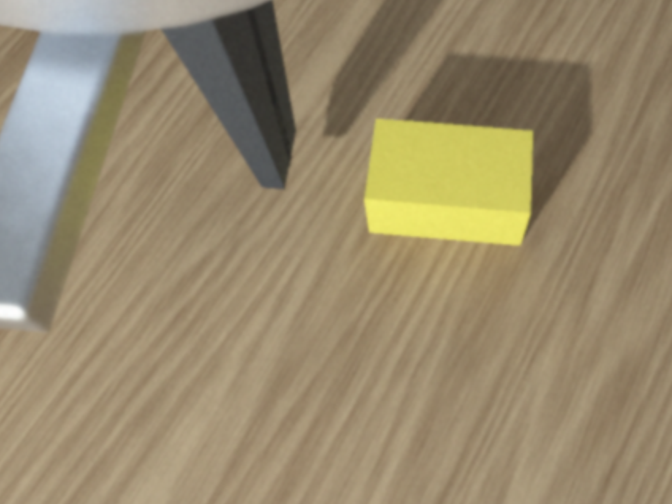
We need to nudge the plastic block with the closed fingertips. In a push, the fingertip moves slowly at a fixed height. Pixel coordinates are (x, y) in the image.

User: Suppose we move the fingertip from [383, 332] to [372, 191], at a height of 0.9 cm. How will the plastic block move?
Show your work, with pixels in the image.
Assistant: In the image, it goes mostly up.
The center of mass is at [449, 182].
The push's line passes left of the center of mass.
Pushing up, left of the center of mass, turns it clockwise.
Answer: It slides, and turns clockwise by about 35° (seen from above).
